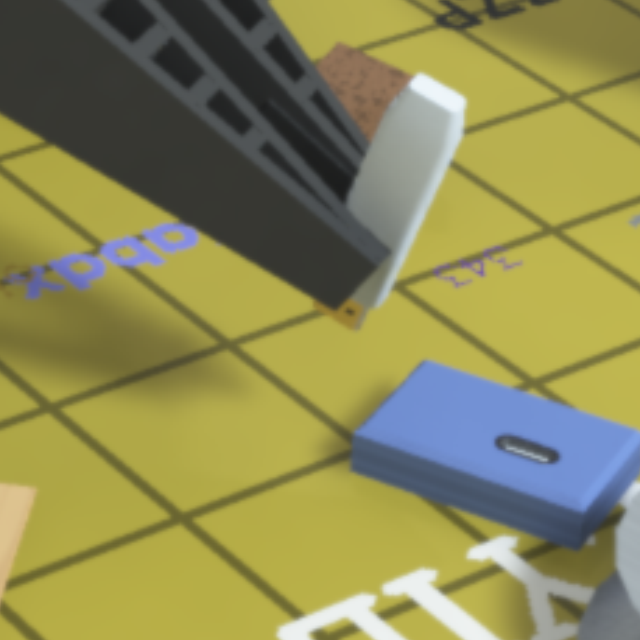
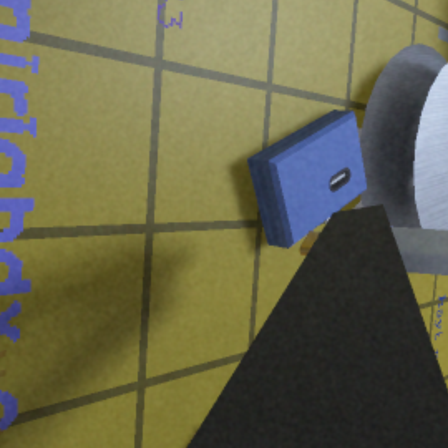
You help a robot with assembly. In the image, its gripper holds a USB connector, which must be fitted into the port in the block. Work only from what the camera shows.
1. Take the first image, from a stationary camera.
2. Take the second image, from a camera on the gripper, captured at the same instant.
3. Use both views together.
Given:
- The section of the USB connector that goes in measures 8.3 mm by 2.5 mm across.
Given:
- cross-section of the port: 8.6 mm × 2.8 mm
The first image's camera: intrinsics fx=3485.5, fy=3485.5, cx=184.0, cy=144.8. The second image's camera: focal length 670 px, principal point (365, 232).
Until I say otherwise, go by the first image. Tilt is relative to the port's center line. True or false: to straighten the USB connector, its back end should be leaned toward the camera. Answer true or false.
false
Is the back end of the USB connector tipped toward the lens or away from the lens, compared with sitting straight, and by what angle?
Toward the lens, 12°
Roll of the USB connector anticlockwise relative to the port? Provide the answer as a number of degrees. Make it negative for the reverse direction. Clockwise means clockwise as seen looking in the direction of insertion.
4
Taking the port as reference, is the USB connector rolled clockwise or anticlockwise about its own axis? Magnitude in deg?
anticlockwise, 4°
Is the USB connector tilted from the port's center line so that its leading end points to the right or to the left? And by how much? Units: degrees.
left, 15°
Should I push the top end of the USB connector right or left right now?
Left
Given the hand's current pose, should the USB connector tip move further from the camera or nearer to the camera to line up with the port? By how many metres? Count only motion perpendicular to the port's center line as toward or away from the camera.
nearer, 0.0118 m
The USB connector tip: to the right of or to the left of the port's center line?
left
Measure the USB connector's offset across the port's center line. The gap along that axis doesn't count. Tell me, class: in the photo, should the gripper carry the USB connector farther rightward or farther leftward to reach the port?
It should carry it farther rightward.
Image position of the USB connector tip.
(336, 316)
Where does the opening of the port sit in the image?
(527, 449)
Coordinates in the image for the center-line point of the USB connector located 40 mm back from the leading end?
(420, 129)
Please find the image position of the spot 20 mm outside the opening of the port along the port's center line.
(540, 337)
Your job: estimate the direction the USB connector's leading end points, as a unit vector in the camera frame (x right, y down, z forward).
[-0.28, 0.71, 0.65]
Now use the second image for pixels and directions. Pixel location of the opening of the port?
(340, 179)
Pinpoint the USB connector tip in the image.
(305, 242)
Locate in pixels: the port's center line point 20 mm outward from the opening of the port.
(402, 186)
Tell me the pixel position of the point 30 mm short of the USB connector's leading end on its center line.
(432, 251)
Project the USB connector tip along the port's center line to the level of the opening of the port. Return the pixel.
(264, 235)
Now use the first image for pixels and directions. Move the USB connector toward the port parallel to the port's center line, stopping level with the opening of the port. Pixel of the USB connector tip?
(330, 385)
